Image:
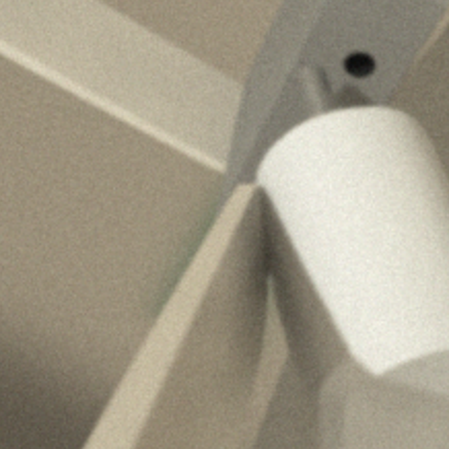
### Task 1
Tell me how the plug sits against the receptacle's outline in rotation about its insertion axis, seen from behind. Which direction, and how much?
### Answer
Counterclockwise, 24.2 degrees
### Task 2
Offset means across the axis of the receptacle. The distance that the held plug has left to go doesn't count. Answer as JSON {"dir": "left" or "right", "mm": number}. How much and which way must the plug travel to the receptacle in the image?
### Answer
{"dir": "right", "mm": 3.3}
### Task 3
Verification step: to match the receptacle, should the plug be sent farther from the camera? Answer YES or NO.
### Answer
YES
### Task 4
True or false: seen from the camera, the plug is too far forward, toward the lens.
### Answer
True
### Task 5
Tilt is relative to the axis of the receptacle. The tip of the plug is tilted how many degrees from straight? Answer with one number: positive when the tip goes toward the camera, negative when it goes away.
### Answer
+5.2°
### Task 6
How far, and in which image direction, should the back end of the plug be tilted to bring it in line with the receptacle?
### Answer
19.3° to the left
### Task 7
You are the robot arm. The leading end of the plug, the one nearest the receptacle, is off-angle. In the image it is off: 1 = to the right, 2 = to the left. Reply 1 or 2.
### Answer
2
